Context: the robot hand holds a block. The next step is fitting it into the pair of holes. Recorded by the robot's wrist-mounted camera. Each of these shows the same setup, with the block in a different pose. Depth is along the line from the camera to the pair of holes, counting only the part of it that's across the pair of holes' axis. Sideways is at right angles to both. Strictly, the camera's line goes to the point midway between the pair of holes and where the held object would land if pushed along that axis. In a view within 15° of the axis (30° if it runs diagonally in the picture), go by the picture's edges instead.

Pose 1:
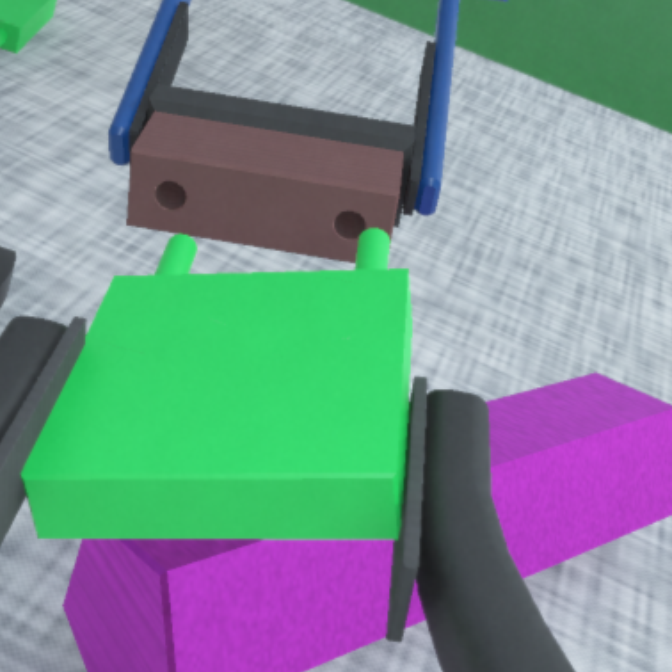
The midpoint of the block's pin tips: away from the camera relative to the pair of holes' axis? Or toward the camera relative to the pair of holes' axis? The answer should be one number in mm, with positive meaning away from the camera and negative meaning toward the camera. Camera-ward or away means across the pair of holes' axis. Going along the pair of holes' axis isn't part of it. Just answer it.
-2.2

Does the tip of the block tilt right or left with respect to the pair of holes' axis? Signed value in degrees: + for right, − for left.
-1

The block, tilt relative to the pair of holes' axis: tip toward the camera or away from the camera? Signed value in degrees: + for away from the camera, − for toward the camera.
-2
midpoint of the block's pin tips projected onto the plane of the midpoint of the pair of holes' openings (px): (288, 206)
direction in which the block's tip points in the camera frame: [0.09, -0.46, 0.89]

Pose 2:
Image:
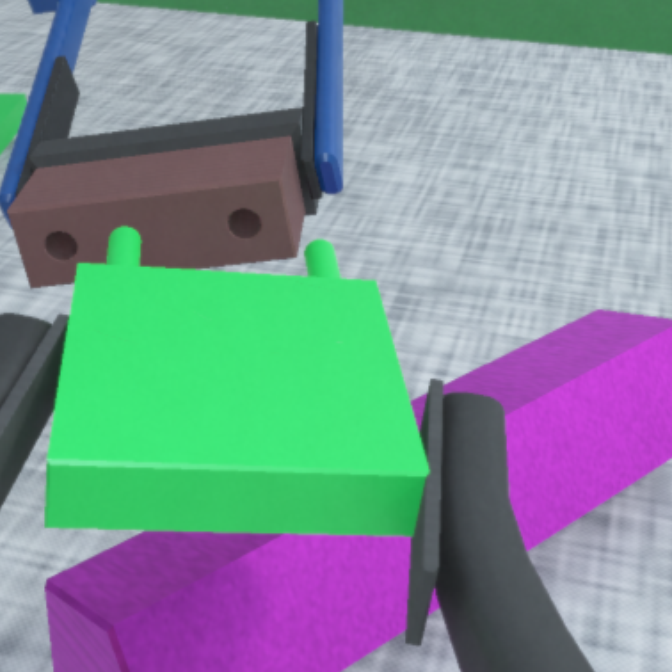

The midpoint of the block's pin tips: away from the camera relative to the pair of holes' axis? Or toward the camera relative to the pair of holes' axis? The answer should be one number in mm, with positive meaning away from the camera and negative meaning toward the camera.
-4.4

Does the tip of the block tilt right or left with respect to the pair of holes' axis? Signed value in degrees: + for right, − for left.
-10
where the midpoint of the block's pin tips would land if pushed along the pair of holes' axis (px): (226, 235)
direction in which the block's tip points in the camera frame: [-0.11, -0.43, 0.89]

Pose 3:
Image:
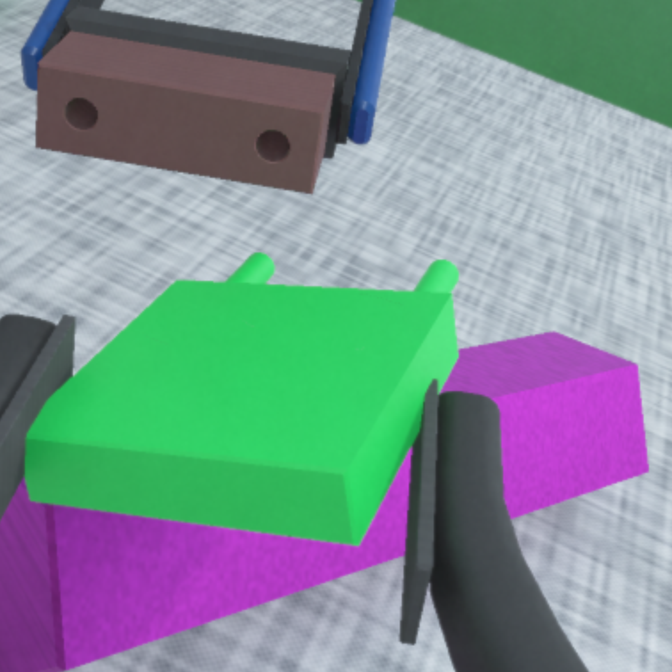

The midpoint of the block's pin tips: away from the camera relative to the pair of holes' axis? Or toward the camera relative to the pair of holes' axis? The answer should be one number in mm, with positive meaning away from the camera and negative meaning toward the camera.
+9.1

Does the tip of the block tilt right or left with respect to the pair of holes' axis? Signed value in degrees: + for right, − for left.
+14
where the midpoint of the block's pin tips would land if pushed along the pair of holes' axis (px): (353, 252)
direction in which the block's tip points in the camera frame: [0.35, -0.35, 0.87]

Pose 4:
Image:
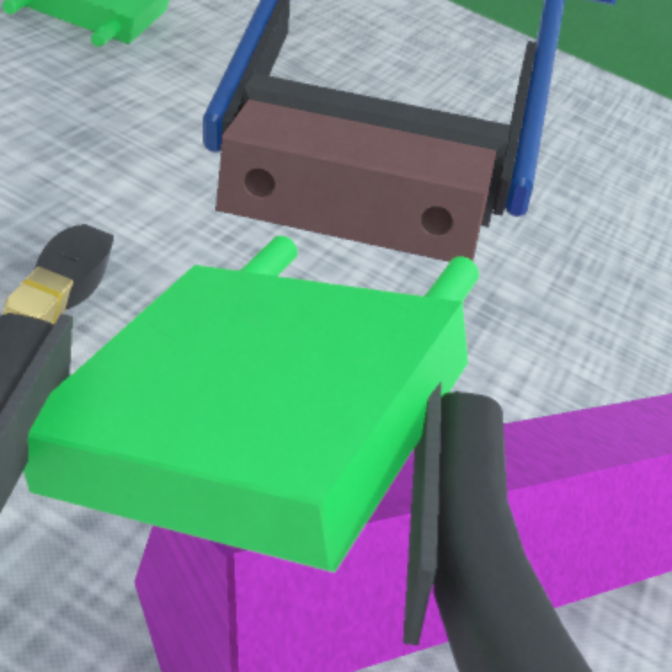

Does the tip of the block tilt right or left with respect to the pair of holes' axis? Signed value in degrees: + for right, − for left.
+13

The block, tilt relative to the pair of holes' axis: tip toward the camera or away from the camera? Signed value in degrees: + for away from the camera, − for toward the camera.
-7
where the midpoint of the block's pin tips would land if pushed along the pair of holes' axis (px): (388, 212)
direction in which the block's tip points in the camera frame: [0.44, -0.41, 0.80]

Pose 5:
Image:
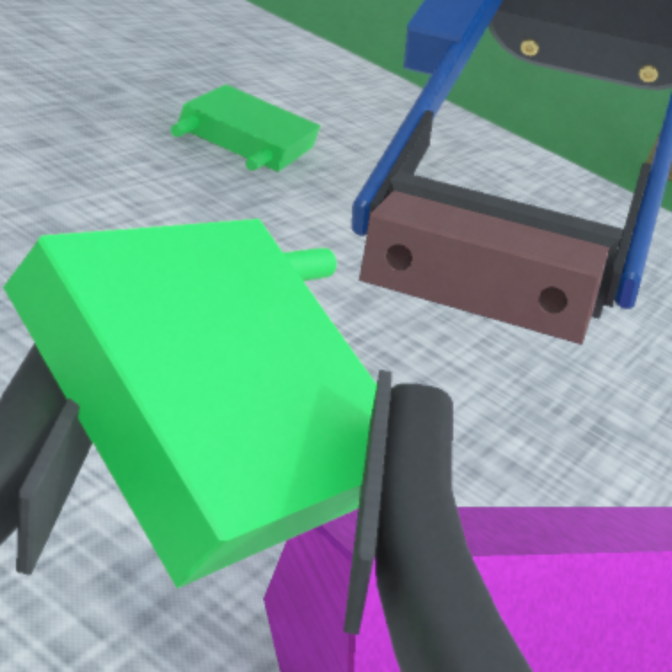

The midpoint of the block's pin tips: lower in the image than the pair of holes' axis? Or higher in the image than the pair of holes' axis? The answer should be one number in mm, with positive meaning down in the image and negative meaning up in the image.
-5.8

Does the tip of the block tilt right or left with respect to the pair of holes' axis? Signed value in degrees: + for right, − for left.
+17

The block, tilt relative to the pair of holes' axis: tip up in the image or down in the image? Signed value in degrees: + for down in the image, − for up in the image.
+12
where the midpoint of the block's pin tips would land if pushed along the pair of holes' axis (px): (449, 245)
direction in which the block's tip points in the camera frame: [0.58, -0.01, 0.81]

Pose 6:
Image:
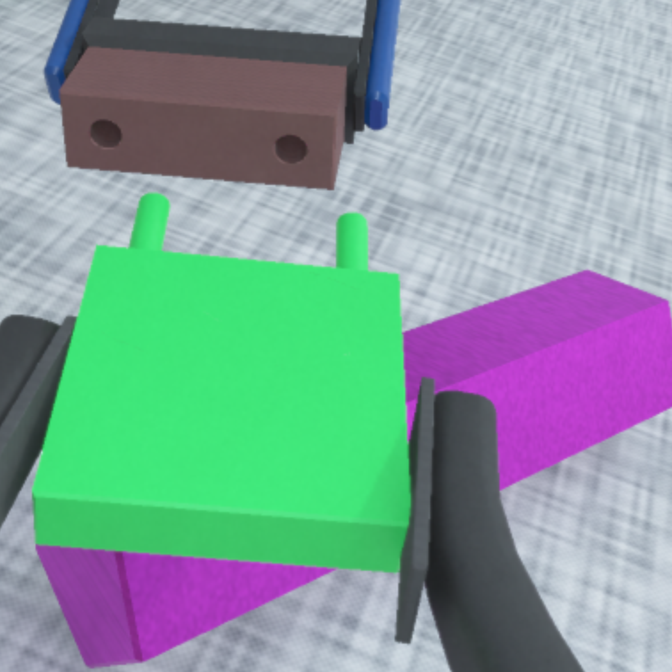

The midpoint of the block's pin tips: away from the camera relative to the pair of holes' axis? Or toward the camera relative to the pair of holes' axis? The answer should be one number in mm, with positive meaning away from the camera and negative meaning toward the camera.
+0.6

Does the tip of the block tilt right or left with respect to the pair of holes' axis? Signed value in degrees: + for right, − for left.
-7

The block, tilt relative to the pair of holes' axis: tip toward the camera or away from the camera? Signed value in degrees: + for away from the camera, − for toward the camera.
-4
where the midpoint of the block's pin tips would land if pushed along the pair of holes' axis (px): (266, 170)
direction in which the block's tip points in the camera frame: [0.01, -0.60, 0.80]

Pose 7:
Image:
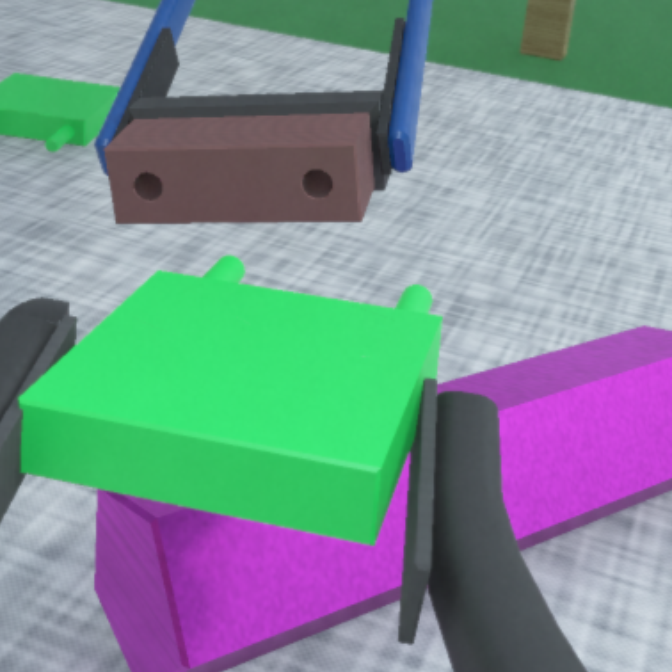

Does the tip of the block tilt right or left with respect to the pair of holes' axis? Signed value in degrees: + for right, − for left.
+6

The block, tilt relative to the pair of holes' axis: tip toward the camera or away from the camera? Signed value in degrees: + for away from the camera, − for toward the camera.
+2
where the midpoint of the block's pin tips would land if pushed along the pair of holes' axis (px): (342, 232)
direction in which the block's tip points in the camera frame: [0.25, -0.27, 0.93]

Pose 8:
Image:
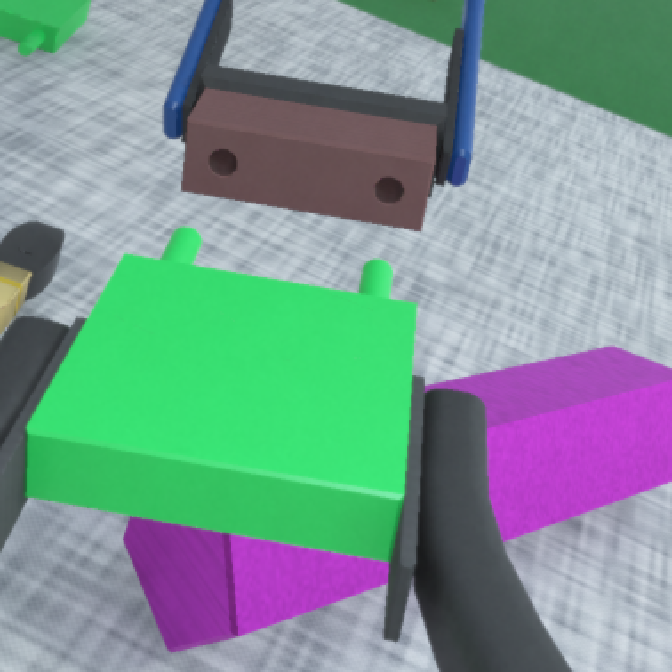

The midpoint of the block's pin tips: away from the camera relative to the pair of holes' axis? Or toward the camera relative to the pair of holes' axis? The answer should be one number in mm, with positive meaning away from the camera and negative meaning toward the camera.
0.0

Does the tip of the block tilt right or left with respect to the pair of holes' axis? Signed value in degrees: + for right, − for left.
0

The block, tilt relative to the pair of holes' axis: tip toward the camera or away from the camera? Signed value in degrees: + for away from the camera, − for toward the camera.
0
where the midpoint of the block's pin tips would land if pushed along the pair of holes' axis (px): (305, 177)
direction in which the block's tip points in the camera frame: [0.10, -0.40, 0.91]
